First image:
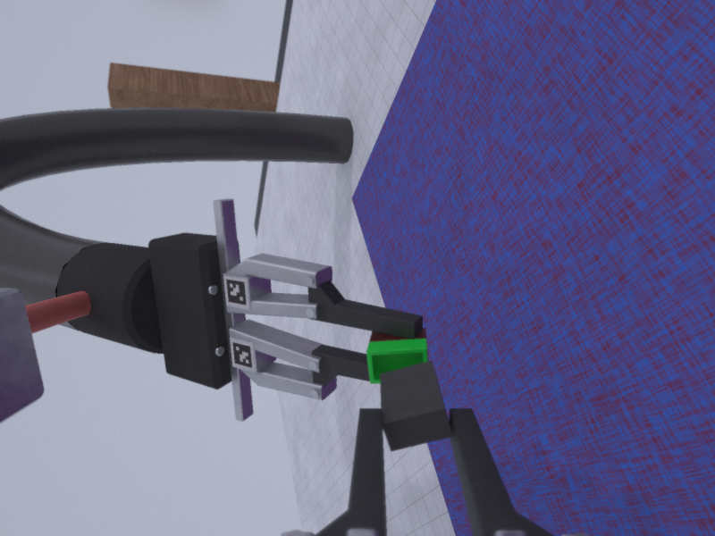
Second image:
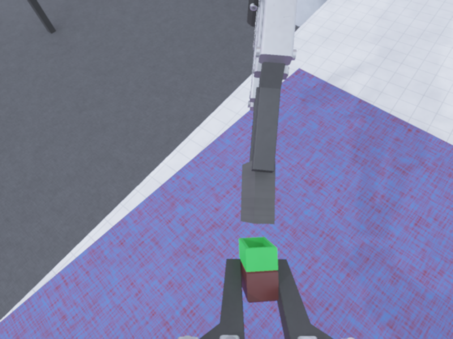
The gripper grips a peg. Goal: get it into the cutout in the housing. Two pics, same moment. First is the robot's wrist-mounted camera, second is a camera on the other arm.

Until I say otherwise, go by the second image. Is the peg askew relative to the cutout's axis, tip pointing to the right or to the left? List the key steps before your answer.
Tip at [256, 222]
20 mm back along its center line: [257, 183]
If it were straight, that would be at [255, 182]
The difference has a component of 2.3 px to the right
At about 1.98 px/mm, that's 2.3 / 1.98 = 1.2 mm
Its back end leans asin(1.2 / 20) = 3° that way, so its tip points to the left
Answer: left
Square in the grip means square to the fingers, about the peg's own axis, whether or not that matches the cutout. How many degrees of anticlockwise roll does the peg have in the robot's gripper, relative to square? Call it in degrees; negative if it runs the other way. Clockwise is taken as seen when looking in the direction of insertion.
16
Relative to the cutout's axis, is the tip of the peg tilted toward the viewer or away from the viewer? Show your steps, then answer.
If it were straight, the peg would be seen about 81° from end-on
It's seen about 87° from end-on
Its back end leans 87 - 81 = 6° away from the viewer, so its tip points toward the viewer
Answer: toward
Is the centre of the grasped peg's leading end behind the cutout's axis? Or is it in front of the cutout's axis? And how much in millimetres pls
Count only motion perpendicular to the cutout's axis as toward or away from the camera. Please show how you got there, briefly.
The second image: tip at [256, 222], cutout at [256, 242]
The first image: tip at [409, 379], cutout at [398, 366]
Let g be the gap along the axis, d the offset away from the second image's camera, and s the offset to the right in the second image
s ≈ 0.5 mm
In the second image it looks 9.5 mm out along the axis: 0.98 g + 0.22 d = 9.5
In the first image it looks 4.7 mm across the axis (right is positive): 1.0 d = 4.7
Solving: g = 8.6 mm, d = 4.7 mm
Answer: behind, 4.7 mm
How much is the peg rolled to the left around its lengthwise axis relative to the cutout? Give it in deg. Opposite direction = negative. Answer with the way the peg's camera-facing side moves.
-10
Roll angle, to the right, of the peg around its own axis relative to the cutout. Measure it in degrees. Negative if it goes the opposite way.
10
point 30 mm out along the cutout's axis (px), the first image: [394, 405]
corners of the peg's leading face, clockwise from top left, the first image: [379, 374], [431, 360], [438, 384], [387, 397]
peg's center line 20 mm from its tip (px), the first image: [414, 410]
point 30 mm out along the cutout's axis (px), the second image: [254, 180]
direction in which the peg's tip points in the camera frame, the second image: [-0.04, 0.99, -0.13]
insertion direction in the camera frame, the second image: [0.03, 1.00, -0.03]
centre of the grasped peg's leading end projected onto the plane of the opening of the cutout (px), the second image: [257, 240]
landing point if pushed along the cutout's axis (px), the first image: [409, 369]
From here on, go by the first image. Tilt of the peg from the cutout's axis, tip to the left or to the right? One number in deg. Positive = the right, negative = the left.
-6
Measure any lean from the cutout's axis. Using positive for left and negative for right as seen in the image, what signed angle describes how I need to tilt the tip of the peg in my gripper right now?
-6°
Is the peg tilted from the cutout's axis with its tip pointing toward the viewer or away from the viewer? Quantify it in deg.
toward, 4°
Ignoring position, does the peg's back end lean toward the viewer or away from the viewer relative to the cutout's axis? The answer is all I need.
away
